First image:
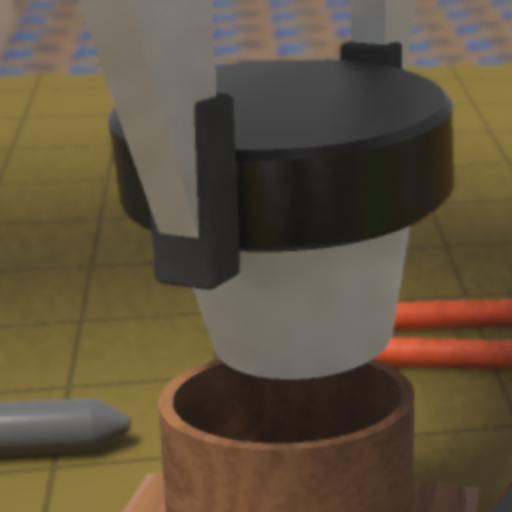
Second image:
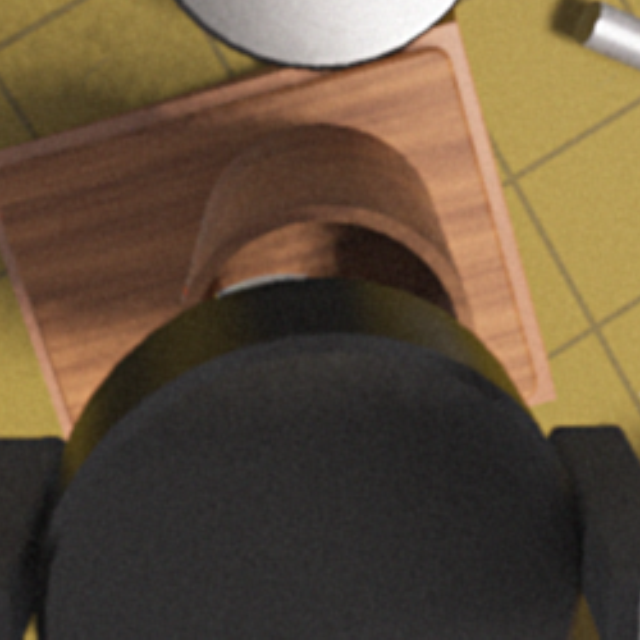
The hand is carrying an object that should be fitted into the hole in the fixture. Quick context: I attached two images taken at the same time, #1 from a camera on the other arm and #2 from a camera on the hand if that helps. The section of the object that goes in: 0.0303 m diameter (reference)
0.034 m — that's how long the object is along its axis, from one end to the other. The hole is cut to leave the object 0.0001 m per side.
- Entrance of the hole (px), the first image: [289, 394]
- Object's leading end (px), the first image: [304, 337]
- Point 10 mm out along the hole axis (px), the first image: [287, 325]
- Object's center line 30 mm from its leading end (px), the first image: [286, 126]
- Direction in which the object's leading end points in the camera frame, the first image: [-0.01, 0.90, 0.44]
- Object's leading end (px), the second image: [279, 381]
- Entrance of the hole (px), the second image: [326, 351]
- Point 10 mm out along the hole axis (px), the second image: [328, 397]
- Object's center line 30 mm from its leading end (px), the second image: [314, 571]
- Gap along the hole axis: 7 mm
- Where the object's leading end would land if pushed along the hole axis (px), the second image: [281, 352]
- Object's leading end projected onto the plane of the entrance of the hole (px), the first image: [305, 381]
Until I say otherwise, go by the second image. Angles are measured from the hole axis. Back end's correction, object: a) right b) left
b
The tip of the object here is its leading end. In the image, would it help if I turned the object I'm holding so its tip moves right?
Yes
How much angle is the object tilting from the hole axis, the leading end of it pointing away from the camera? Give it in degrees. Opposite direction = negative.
0
